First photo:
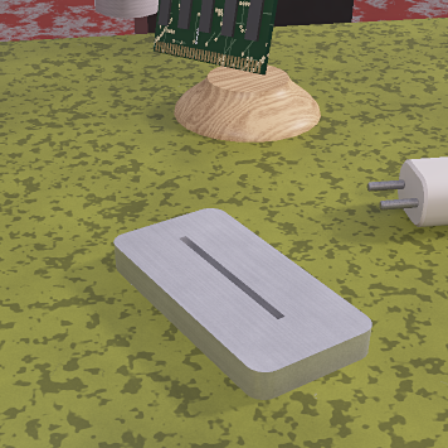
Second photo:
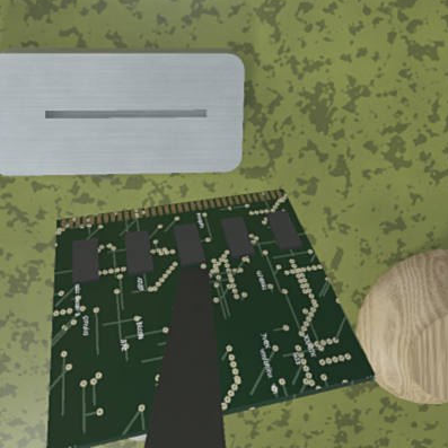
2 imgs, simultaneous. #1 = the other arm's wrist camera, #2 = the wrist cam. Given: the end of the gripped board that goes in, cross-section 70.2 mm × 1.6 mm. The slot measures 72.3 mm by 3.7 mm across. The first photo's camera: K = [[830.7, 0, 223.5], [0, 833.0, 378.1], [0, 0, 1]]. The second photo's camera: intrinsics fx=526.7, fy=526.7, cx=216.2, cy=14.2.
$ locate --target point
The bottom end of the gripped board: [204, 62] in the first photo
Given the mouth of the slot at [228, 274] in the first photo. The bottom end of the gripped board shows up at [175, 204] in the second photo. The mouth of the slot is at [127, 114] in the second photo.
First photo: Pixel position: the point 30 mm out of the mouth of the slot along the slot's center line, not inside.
[229, 208]
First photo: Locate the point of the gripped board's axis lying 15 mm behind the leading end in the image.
[210, 18]
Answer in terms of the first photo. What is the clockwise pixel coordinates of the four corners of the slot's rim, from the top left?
[178, 238], [185, 236], [285, 316], [277, 319]
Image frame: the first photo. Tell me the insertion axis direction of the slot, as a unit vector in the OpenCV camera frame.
[-0.01, 0.77, 0.64]
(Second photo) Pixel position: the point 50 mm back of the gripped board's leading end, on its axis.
[212, 367]
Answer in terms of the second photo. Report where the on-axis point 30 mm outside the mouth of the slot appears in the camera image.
[121, 138]
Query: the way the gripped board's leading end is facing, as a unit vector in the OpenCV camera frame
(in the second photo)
[-0.23, -0.41, 0.88]
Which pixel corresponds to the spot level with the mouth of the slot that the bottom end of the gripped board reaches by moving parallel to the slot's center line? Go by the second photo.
[174, 119]
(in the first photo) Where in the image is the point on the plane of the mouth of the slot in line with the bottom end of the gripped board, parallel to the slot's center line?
[205, 250]
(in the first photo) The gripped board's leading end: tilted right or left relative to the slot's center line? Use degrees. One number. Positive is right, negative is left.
-8
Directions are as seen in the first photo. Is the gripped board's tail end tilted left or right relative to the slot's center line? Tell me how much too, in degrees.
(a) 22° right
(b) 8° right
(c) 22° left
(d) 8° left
b
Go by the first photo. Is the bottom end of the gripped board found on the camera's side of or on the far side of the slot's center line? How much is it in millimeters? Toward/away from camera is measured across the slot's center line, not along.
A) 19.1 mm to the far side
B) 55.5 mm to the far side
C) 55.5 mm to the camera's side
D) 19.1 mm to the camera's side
A
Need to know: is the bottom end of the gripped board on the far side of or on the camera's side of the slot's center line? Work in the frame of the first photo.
far side
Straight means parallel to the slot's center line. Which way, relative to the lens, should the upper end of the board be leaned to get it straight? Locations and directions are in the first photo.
Toward the lens
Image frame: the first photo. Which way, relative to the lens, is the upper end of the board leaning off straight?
Away from the lens
